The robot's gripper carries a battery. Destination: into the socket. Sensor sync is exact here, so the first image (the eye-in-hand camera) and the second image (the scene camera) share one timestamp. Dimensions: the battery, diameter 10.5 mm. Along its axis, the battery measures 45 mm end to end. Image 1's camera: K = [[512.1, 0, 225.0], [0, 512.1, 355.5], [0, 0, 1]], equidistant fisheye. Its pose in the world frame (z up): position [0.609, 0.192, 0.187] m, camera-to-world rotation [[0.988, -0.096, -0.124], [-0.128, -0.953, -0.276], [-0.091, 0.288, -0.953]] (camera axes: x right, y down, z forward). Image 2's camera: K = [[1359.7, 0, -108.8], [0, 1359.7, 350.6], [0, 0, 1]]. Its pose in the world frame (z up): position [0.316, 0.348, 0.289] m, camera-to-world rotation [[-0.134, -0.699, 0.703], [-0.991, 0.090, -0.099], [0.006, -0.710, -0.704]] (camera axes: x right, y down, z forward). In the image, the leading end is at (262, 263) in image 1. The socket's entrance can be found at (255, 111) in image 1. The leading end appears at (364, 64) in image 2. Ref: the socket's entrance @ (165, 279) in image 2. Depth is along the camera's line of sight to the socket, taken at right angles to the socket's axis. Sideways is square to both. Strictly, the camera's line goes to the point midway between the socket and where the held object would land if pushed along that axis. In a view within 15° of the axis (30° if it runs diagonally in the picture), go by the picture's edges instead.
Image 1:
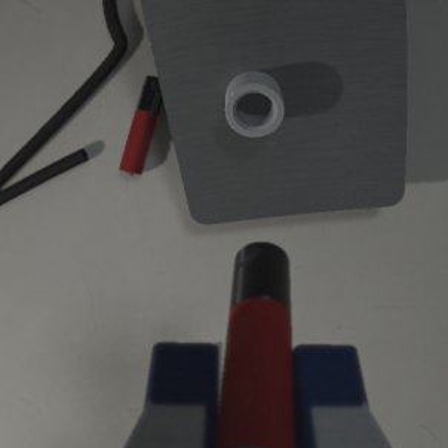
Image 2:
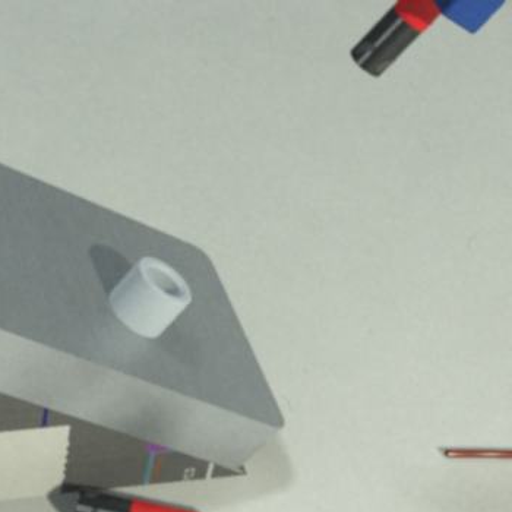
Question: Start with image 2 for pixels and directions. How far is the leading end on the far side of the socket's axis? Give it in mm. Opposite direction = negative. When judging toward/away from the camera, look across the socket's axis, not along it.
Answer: -1.4

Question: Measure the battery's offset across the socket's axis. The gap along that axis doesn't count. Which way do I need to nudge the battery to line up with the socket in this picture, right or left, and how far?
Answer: Left, 0.7 mm

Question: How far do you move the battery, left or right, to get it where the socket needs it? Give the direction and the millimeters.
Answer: 0.7 mm left

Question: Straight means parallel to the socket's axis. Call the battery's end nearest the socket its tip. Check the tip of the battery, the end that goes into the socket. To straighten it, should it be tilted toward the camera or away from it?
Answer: Toward the camera

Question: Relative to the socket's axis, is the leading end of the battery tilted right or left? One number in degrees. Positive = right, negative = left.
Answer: -2

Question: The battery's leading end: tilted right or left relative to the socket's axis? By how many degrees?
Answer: Left, 2°
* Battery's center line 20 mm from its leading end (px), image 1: (259, 337)
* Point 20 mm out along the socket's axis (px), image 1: (257, 133)
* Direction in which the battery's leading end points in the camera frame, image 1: [0.07, -0.73, 0.68]
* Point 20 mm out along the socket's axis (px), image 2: (208, 232)
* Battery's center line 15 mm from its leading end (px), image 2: (405, 21)
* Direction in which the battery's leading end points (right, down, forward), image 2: [-0.51, 0.62, 0.60]
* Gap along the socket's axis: 84.4 mm
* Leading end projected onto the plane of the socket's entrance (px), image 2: (166, 282)
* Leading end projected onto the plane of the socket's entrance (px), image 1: (250, 110)

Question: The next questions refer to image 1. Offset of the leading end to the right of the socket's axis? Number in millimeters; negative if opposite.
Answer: -1.6
